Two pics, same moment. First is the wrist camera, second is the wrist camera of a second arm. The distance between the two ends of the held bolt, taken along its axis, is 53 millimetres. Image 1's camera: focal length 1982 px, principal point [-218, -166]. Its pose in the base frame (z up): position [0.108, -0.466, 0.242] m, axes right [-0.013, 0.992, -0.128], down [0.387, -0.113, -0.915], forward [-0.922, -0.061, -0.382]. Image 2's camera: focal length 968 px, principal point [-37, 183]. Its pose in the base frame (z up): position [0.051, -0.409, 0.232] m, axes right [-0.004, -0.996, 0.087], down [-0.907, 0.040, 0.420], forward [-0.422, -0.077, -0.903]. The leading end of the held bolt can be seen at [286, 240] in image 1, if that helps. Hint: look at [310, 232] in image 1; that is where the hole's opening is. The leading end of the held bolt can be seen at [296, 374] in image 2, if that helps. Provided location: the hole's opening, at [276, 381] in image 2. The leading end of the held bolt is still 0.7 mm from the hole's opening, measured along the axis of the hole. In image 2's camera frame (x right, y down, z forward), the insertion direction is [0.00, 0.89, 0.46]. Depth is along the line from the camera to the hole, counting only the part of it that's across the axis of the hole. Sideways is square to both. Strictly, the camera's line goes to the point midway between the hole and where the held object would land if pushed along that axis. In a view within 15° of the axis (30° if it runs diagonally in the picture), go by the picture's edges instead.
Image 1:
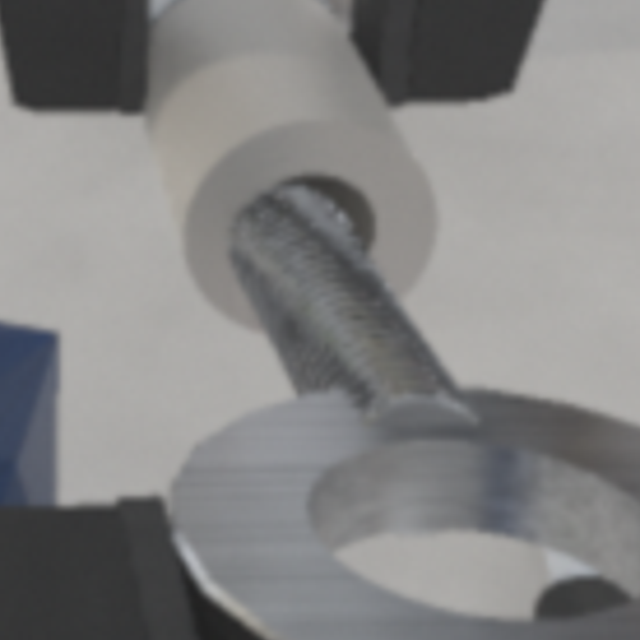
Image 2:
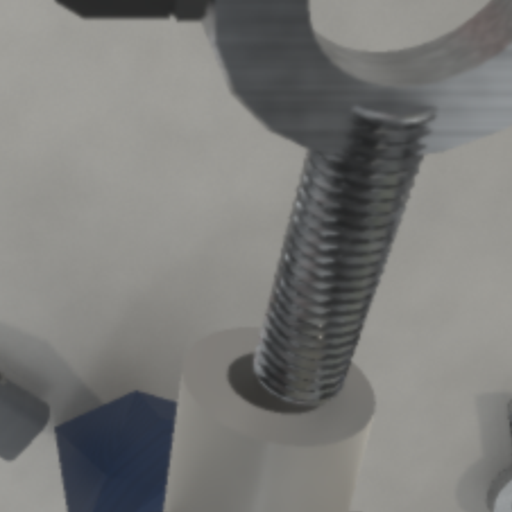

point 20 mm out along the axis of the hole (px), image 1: [392, 421]
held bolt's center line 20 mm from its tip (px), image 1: [367, 379]
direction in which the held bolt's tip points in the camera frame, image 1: [0.02, -0.18, 0.98]
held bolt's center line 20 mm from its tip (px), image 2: [349, 198]
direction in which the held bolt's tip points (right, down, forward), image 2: [0.00, 0.80, 0.60]
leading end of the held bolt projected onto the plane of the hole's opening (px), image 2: [295, 380]
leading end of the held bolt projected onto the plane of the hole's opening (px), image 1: [283, 234]
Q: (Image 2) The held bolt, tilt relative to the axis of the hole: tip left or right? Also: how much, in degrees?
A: 4° left
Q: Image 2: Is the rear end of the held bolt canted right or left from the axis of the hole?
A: right
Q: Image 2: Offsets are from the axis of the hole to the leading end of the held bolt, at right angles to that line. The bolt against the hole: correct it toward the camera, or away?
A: toward the camera
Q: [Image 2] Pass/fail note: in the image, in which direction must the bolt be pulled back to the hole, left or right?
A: Left
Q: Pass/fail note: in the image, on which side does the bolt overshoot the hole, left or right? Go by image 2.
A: Right
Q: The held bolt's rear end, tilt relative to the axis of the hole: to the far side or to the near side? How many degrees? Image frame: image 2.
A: 9° to the near side
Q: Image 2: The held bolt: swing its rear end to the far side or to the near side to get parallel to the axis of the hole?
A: far side
